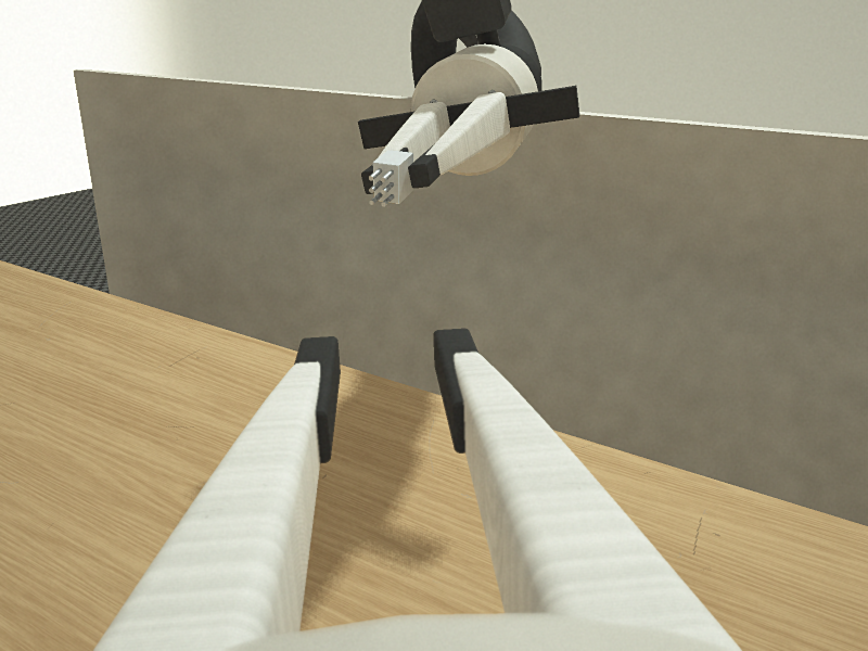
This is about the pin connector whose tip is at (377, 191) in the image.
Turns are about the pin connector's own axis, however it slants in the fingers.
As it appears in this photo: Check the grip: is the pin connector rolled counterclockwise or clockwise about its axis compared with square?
Clockwise
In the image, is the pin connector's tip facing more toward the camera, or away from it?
Toward
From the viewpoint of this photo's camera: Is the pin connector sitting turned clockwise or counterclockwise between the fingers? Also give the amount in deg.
Clockwise, 13 deg
